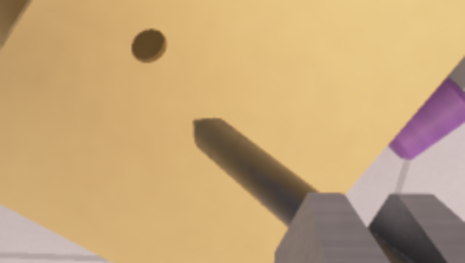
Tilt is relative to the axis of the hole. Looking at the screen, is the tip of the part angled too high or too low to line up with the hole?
Too low

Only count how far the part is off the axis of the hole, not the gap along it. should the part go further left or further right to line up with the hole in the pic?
further right
